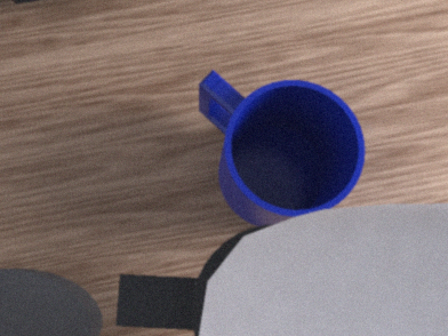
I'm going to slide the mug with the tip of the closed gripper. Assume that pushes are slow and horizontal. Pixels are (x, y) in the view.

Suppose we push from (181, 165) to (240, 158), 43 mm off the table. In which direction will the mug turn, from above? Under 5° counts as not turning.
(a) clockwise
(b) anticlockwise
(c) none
c
